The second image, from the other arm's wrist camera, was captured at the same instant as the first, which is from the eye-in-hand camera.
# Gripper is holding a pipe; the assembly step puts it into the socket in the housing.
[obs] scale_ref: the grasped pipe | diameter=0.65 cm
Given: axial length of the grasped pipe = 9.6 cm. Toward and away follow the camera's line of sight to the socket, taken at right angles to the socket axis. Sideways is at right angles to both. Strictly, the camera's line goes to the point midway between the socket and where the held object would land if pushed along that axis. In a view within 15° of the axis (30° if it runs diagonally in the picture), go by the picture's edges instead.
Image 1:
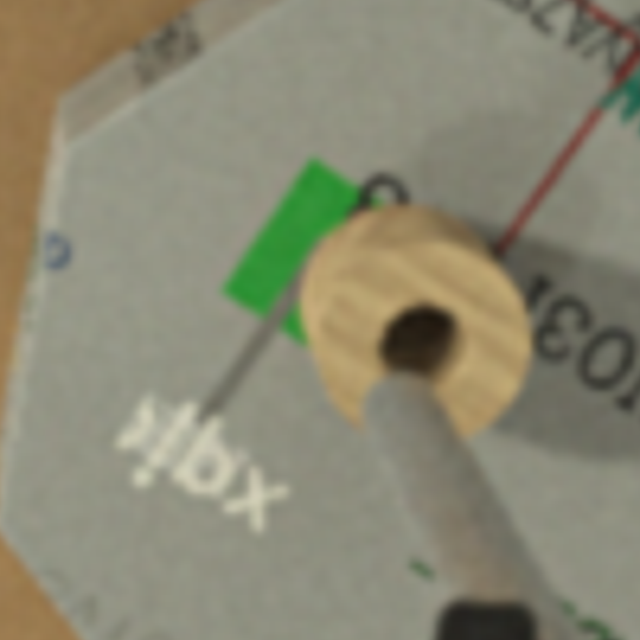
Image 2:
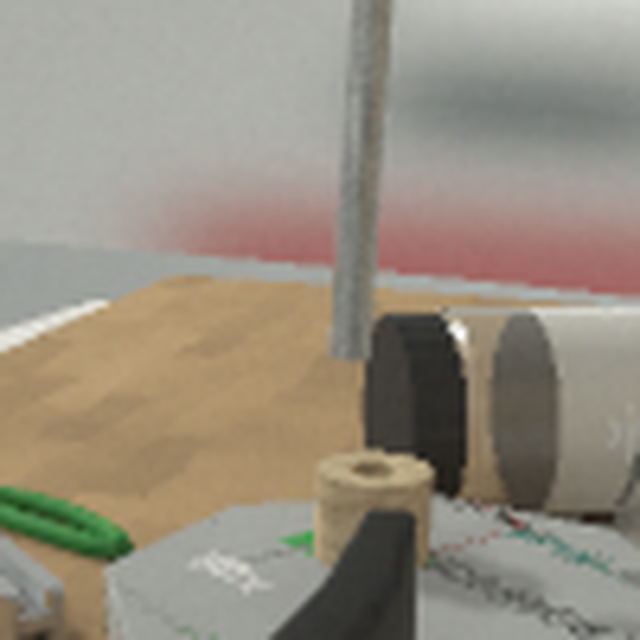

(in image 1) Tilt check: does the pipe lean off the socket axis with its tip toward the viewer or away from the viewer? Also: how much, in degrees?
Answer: away, 2°
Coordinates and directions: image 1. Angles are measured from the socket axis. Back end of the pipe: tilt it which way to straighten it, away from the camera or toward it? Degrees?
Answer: Away from the camera, 2°
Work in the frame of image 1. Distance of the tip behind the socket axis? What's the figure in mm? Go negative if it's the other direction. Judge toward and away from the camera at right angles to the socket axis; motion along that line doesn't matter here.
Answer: -2.0
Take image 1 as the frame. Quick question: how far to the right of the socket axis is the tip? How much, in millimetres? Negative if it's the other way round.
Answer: -4.1
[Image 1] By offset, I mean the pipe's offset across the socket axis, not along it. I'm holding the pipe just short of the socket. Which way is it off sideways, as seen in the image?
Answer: Left.
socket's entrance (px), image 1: (424, 347)
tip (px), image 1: (400, 411)
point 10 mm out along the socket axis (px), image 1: (442, 381)
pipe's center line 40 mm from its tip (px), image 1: (486, 571)
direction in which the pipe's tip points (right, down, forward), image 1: [-0.13, -0.28, 0.95]
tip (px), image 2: (350, 356)
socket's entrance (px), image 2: (374, 468)
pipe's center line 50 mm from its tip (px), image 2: (370, 36)
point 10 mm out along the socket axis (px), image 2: (376, 408)
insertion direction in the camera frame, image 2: [-0.07, 0.96, 0.27]
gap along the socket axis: 17.8 mm
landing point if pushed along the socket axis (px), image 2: (347, 465)
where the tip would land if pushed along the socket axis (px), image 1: (372, 348)
